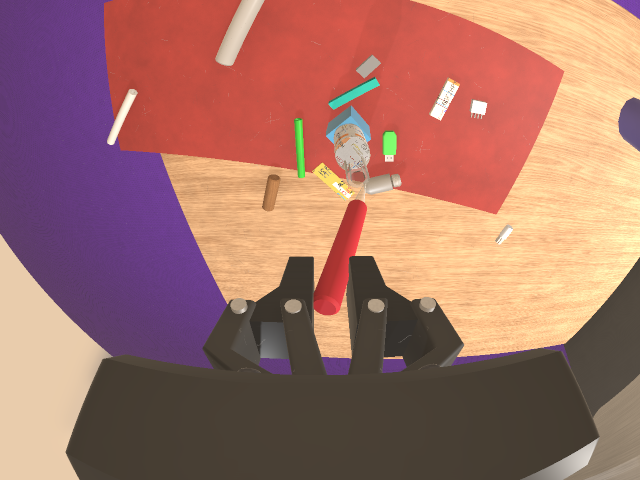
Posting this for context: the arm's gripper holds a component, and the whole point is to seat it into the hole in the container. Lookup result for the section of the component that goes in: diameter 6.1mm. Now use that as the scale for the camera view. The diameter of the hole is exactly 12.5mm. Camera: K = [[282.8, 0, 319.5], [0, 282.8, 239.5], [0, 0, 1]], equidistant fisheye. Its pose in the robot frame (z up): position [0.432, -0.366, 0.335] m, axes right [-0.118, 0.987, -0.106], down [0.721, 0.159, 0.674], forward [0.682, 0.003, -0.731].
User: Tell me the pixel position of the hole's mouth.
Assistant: (357, 177)
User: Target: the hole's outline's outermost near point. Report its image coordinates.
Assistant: (356, 171)
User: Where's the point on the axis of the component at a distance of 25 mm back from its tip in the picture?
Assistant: (358, 204)
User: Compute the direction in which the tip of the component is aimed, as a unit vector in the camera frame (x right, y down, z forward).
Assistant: [0.27, -0.58, 0.77]
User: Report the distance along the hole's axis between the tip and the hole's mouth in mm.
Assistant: 69.5 mm
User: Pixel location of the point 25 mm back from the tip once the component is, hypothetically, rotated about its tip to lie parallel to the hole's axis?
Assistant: (370, 206)
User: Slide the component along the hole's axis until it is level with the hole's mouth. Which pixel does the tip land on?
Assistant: (354, 144)
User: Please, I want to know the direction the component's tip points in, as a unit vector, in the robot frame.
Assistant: [0.07, 0.17, -0.98]
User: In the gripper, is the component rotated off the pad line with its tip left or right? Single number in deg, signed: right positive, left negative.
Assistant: 15.4
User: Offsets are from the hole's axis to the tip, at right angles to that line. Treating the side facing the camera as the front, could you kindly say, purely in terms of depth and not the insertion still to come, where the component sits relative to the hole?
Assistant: In front of it
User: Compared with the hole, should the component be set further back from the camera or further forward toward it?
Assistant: Further back
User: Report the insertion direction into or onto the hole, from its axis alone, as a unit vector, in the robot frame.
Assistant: [0.09, -0.08, -0.99]
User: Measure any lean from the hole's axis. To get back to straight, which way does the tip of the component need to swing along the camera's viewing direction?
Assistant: Toward the camera
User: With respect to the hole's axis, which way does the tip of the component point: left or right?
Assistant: right
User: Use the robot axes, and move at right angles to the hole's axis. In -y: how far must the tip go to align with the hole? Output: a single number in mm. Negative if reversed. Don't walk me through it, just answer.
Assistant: -8.2
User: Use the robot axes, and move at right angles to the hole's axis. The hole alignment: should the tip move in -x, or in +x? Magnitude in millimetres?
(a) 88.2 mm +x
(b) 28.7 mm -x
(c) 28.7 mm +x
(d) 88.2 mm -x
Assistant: c
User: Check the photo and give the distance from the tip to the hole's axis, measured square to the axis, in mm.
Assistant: 29.9
